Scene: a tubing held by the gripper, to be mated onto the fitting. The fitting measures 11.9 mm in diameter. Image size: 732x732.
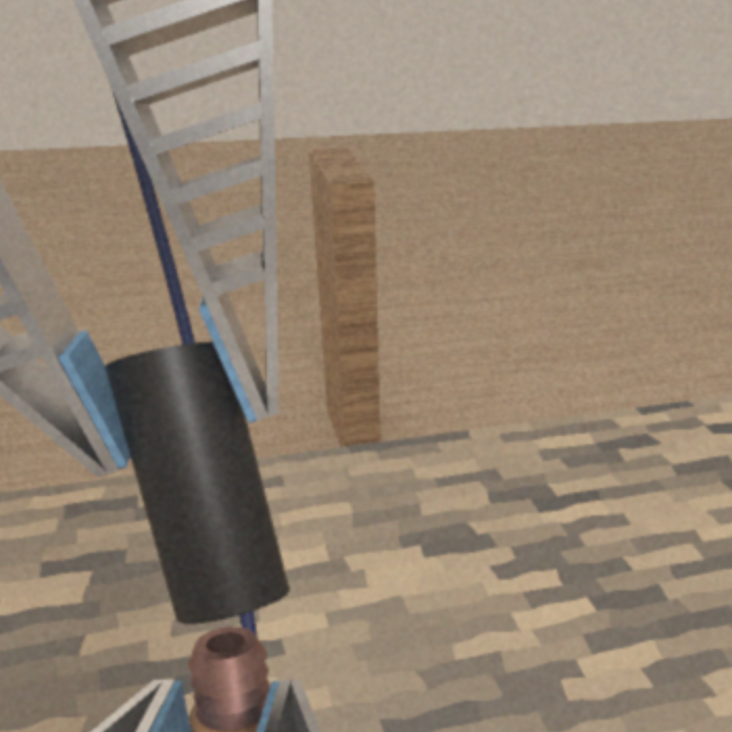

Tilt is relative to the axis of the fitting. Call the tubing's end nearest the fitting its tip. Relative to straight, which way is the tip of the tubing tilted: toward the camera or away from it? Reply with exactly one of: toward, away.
toward
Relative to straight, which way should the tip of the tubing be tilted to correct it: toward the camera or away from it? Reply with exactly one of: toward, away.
away
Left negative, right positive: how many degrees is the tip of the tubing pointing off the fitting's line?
7°
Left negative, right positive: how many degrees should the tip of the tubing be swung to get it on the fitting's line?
-7°
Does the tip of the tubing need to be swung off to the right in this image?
No.
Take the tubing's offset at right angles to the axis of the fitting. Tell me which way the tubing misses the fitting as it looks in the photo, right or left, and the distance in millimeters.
Right, 1.9 millimeters
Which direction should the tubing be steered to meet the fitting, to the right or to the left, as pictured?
It should be steered to the left.
